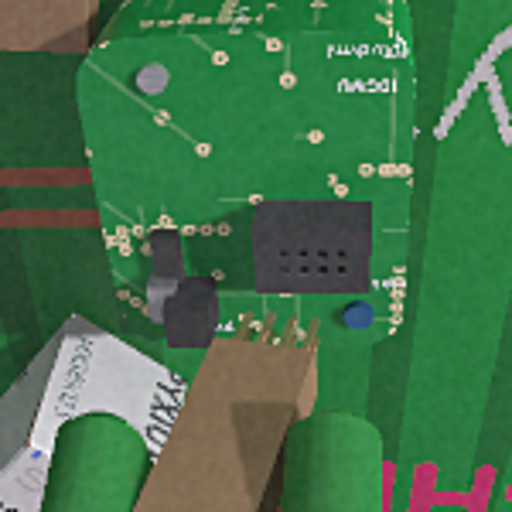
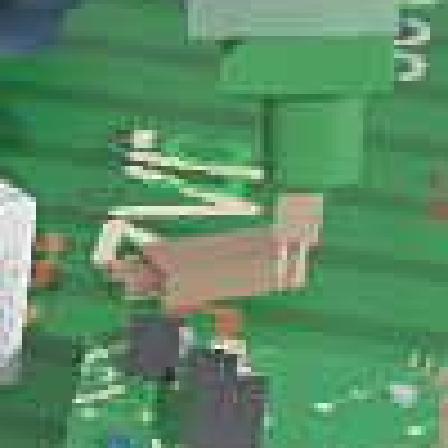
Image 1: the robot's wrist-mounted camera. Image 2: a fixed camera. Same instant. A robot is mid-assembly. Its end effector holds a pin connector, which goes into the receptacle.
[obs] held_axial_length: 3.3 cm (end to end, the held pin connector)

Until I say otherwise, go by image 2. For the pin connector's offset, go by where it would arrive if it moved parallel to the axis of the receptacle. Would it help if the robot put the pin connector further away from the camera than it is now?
No
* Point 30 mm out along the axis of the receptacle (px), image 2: (254,210)
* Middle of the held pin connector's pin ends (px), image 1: (283,325)
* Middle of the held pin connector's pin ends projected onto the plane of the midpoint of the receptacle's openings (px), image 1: (295,226)

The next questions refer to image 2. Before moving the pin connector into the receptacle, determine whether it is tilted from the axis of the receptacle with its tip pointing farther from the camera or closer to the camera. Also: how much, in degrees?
11° closer

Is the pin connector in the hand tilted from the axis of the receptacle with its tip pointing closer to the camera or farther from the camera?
Closer
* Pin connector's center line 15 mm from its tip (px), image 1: (243,420)
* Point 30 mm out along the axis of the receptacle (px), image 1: (297,429)
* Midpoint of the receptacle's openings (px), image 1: (312,262)
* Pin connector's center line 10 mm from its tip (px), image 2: (298,207)
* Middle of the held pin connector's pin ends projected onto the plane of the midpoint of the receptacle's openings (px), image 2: (271,397)
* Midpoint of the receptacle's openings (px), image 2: (228,398)
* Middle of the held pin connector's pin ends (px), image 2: (288,276)
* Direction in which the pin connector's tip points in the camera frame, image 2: [-0.07, 0.95, 0.32]

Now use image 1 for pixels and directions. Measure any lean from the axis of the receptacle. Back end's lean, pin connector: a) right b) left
b

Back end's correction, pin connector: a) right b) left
a
